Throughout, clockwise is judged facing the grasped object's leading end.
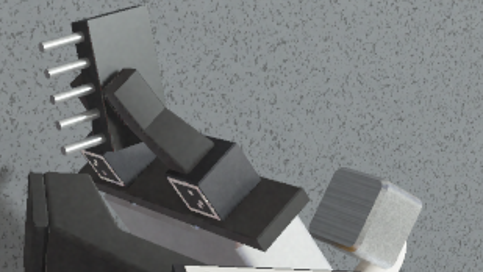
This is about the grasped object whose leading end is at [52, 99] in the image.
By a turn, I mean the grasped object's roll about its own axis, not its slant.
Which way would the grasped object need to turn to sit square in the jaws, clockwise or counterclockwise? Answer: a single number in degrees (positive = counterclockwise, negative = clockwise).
-7
